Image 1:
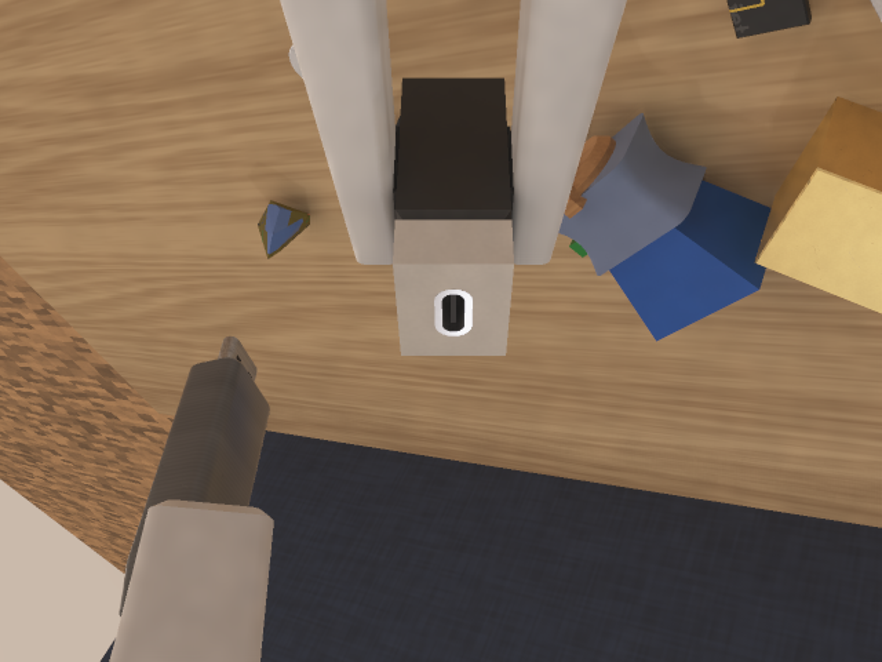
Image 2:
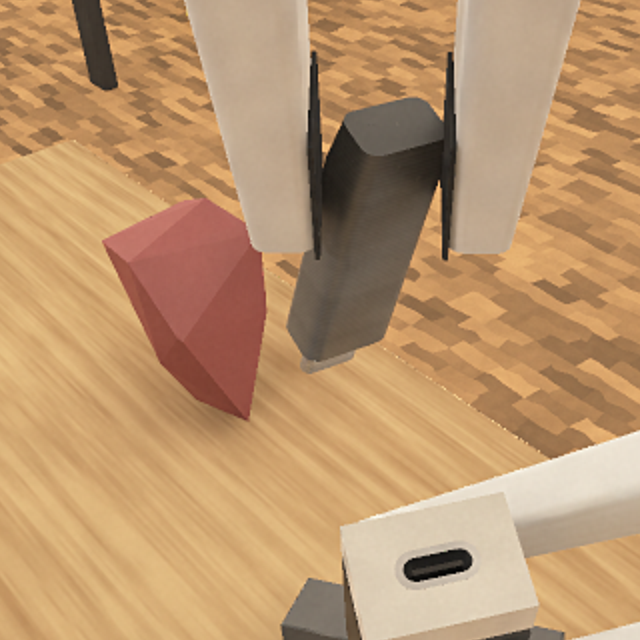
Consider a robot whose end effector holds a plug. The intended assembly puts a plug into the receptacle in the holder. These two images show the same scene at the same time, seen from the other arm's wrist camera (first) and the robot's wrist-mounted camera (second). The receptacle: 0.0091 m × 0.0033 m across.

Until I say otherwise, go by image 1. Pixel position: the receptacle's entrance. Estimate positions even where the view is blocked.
(453, 313)
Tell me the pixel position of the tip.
(240, 354)
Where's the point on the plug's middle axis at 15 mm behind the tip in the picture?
(220, 430)
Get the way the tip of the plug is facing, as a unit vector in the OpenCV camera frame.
[0.01, -0.69, 0.72]
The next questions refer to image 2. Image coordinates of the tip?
(326, 360)
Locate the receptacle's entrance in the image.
(437, 565)
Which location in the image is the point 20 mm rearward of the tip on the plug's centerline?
(353, 269)
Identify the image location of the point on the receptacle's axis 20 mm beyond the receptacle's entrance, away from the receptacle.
(445, 495)
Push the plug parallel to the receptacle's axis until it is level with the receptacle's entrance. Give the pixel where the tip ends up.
(327, 368)
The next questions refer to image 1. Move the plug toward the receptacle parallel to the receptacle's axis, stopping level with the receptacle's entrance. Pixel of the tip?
(242, 343)
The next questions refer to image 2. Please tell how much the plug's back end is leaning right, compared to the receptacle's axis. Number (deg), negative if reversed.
12
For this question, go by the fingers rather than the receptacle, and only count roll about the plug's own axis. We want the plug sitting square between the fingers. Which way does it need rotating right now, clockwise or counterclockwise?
It needs rotating clockwise, by 30°.
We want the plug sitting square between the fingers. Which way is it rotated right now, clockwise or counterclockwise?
Right now it's rotated counterclockwise, by 30°.
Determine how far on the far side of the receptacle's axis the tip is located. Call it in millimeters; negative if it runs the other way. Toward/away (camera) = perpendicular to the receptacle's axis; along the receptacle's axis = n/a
29.5
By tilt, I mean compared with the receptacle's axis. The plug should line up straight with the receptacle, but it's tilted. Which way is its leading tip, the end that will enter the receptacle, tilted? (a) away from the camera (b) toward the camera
b
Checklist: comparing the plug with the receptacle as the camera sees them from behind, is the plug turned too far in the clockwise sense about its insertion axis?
No
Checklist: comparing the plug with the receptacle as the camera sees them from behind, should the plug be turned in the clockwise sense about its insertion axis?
Yes
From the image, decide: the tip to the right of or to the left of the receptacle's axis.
left
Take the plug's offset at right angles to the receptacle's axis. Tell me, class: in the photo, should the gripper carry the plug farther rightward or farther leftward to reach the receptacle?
It should carry it farther rightward.
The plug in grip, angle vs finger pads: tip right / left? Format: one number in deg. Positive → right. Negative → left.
-12
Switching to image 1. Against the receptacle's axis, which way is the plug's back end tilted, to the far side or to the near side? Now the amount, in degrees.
12° to the near side
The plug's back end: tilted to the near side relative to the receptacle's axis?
yes
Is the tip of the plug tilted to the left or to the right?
The tip is tilted to the right.
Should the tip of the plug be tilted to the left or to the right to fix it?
The tip should be tilted to the left.
